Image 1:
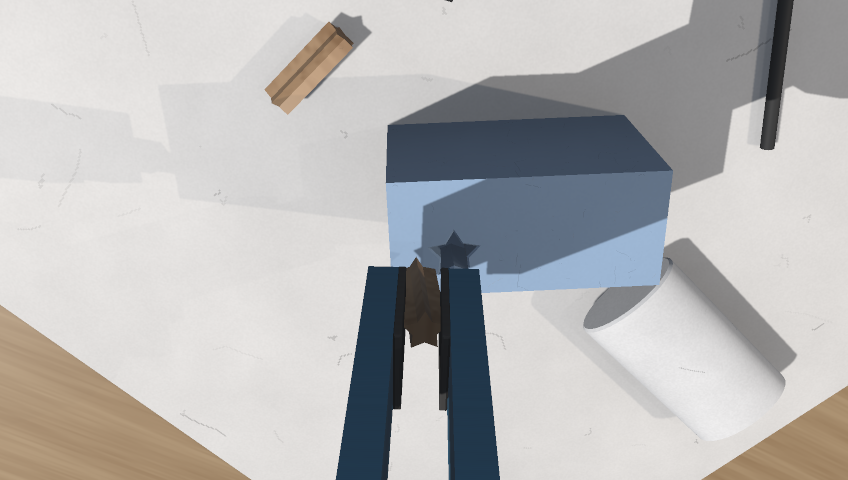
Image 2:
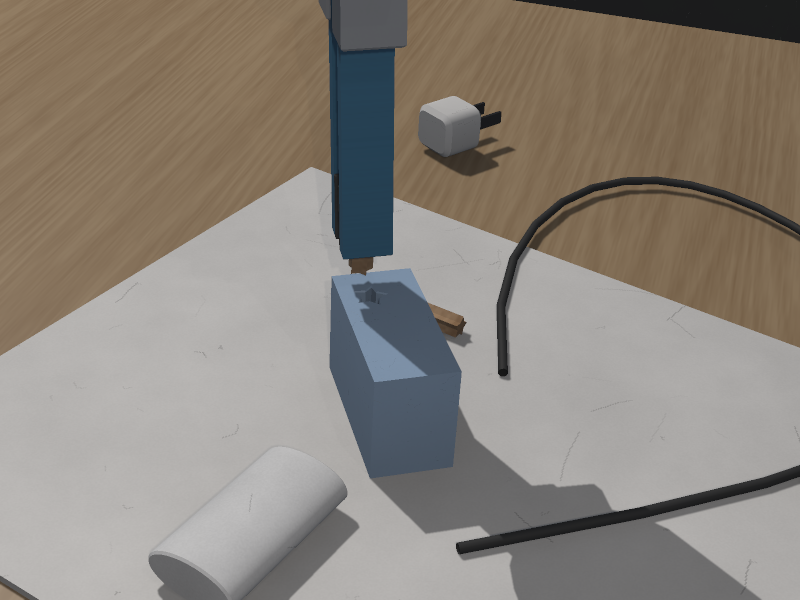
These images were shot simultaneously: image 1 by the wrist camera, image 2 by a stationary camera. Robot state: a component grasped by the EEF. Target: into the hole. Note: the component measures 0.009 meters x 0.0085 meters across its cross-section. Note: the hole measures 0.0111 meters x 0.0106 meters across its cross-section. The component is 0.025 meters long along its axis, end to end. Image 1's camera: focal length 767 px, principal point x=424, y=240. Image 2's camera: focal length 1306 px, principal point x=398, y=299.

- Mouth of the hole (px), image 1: x=454, y=254
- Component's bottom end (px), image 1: x=415, y=274
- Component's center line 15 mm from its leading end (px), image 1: x=420, y=307
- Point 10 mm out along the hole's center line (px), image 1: x=457, y=275
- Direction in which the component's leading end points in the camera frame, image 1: [-0.08, -0.42, 0.90]
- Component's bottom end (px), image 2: x=359, y=268
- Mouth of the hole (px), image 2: x=370, y=295
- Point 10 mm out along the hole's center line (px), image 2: x=371, y=272
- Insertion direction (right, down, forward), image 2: [-0.05, 0.83, 0.55]
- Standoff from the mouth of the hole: 5.7 mm
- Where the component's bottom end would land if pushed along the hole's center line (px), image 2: x=359, y=282
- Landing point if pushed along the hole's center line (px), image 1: x=415, y=263
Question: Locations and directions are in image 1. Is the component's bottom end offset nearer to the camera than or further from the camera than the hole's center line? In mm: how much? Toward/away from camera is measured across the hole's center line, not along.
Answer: Further, 1.3 mm
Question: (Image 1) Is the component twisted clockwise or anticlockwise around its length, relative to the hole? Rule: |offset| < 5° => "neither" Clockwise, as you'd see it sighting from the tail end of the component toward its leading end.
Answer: neither
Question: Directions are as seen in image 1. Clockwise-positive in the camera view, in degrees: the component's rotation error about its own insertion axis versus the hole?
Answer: 3°
